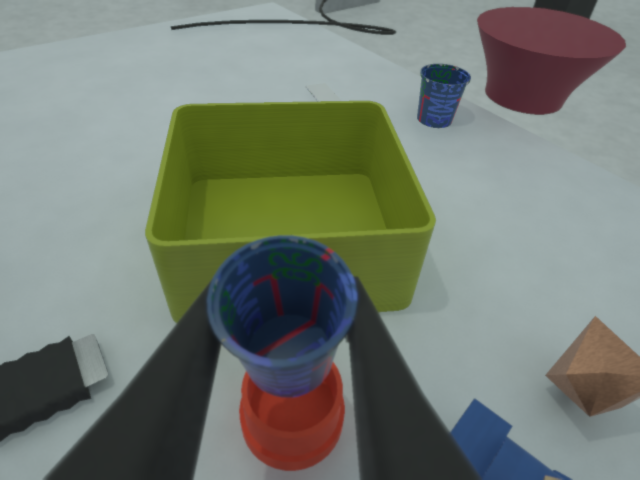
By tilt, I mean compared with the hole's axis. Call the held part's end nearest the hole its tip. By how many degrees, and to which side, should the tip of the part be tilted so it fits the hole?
2° to the left
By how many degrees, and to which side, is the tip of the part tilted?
2° to the right
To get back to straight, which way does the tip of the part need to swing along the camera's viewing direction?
Toward the camera
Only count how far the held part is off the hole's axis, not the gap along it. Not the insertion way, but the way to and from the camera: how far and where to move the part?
2 mm farther from the camera
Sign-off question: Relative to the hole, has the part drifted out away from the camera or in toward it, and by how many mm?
In toward the camera, 2 mm
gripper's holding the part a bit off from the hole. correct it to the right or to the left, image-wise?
to the right
